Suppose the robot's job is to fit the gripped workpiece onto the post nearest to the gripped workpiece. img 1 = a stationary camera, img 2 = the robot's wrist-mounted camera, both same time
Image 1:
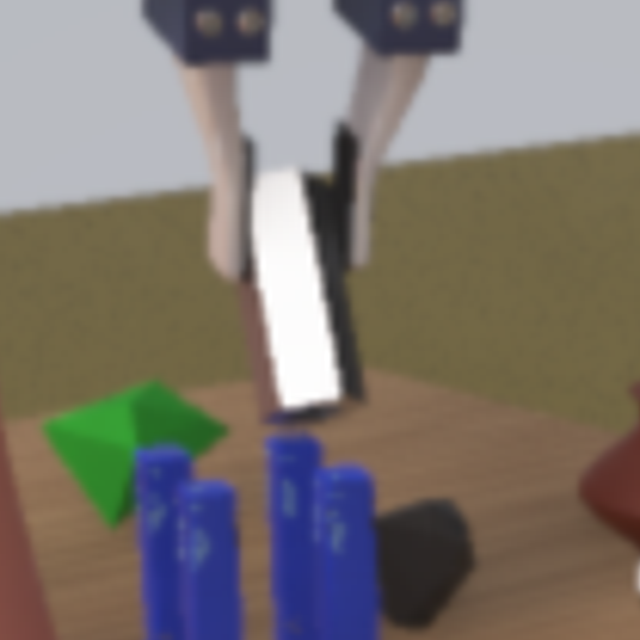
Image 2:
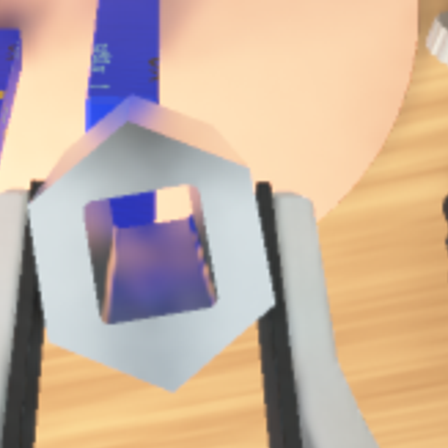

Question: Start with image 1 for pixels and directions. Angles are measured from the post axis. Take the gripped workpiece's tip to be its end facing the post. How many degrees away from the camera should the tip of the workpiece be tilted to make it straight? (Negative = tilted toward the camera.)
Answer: 27°

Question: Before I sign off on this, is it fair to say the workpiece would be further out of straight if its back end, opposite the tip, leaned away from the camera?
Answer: Yes

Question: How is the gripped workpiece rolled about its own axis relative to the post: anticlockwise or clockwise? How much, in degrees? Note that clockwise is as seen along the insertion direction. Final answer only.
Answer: 11° anticlockwise

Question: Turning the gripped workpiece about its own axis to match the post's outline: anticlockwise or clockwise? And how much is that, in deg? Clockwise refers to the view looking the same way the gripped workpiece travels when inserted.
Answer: 11° clockwise

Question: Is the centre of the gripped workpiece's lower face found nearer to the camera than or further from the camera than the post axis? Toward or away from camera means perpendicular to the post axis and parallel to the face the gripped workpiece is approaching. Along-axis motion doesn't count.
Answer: nearer

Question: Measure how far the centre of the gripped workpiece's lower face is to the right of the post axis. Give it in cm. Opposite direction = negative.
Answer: 0.42

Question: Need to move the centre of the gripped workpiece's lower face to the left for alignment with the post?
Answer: yes

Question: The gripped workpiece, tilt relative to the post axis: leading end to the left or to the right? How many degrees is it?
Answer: 8° right

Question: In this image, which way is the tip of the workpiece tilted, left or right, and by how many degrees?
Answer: Right, 8 degrees
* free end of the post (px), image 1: (294,437)
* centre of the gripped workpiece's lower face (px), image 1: (314,413)
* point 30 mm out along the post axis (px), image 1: (288,288)
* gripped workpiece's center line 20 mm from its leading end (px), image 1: (297,317)
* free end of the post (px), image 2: (122,132)
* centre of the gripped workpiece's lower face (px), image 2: (146,182)
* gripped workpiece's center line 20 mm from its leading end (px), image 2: (147,206)
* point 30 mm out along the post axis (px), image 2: (112,296)
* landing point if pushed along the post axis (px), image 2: (147,157)
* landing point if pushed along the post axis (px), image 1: (315,440)
